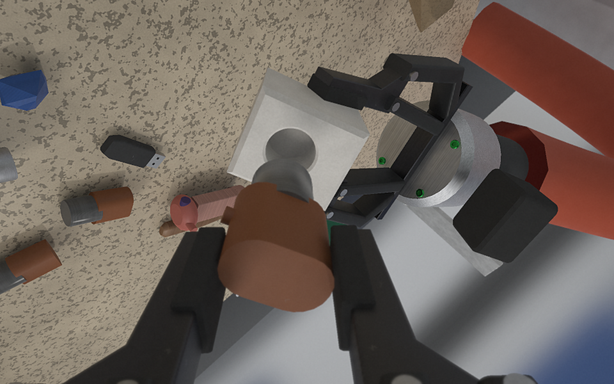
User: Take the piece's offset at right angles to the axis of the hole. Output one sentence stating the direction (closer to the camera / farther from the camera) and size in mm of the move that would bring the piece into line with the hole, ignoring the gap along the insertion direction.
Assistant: Move it 0.8 mm farther from the camera.
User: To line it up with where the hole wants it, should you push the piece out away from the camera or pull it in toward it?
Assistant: Push out
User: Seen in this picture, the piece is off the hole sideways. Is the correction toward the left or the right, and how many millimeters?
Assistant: Toward the right, 2.4 mm
